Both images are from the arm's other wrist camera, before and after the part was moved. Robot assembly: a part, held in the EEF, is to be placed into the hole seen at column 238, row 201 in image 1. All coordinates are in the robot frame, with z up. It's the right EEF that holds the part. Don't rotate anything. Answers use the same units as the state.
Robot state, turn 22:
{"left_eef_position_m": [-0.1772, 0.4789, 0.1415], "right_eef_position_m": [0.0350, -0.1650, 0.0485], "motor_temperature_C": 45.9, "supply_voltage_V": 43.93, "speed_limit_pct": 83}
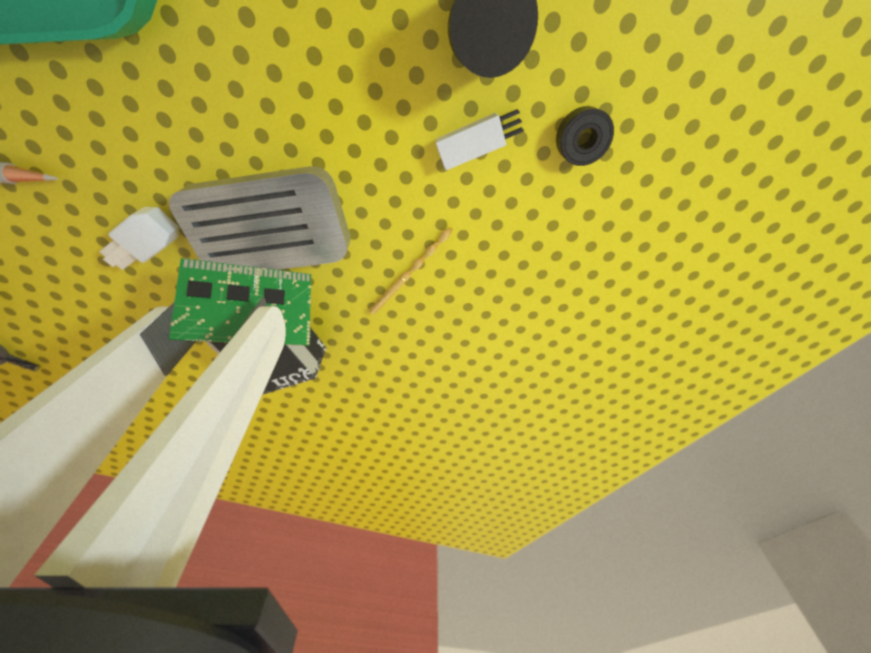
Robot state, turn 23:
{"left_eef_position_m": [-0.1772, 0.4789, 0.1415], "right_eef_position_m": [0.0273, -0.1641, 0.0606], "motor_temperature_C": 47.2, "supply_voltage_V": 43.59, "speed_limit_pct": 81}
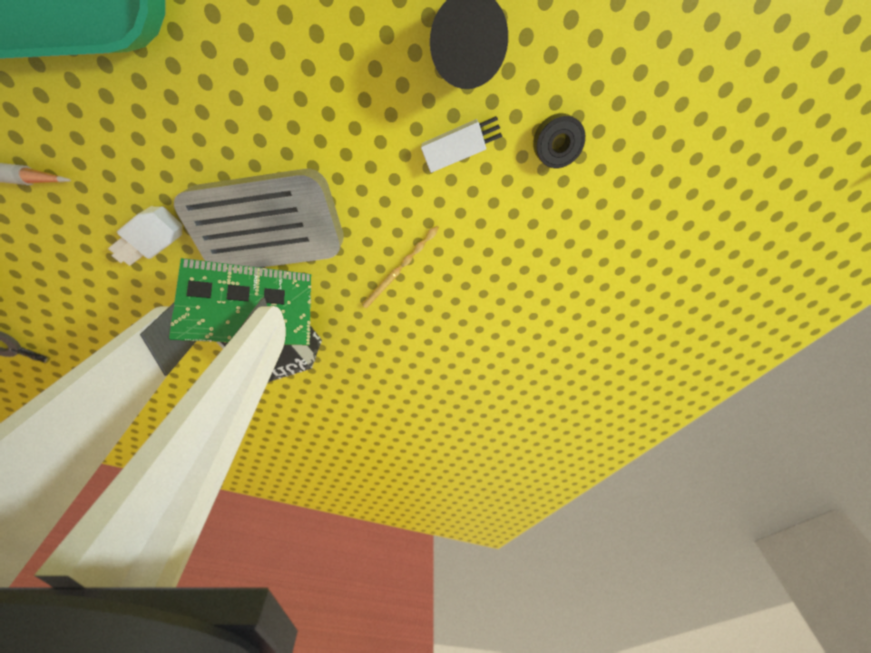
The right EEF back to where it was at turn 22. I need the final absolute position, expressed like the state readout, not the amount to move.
[0.0350, -0.1650, 0.0485]

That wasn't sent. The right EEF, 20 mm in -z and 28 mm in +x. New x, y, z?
[0.0553, -0.1641, 0.0406]

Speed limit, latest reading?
81%
